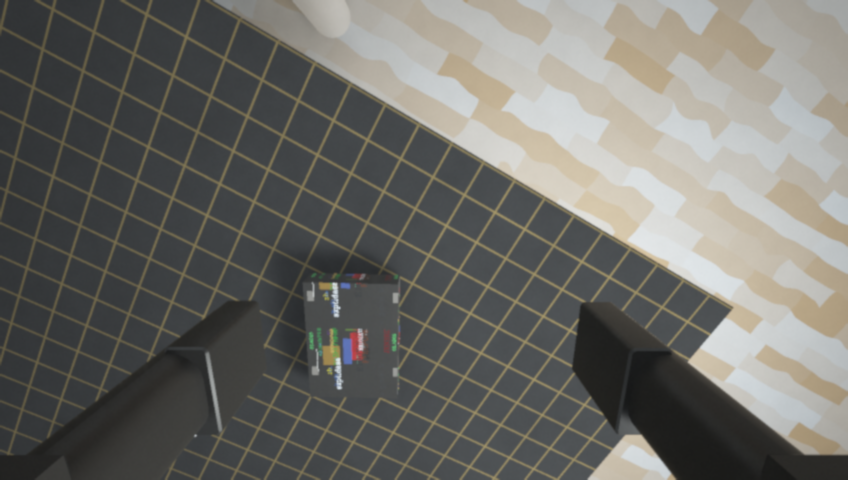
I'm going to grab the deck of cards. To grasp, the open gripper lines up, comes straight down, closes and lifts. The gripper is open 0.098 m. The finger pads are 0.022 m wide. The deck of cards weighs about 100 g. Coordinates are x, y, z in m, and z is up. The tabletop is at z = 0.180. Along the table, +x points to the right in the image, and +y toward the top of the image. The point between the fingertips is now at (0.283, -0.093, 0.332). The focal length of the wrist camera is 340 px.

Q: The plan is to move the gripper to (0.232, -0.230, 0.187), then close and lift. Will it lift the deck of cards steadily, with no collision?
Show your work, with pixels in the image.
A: Open fingertips: (300, 393) and (418, 393)
Their height above the table: 0.007 m
Way in: clear.
The fingers overlap it by 0.012 m from their tips.
Width at the pads: 0.067 m
Once gripped, the pads press on it head-on.
Weight: about 100 g
Center of mass: (354, 336), 0.047 m horizontally from the middle of where it's gripped
The pads can hold that.
Answer: Yes.
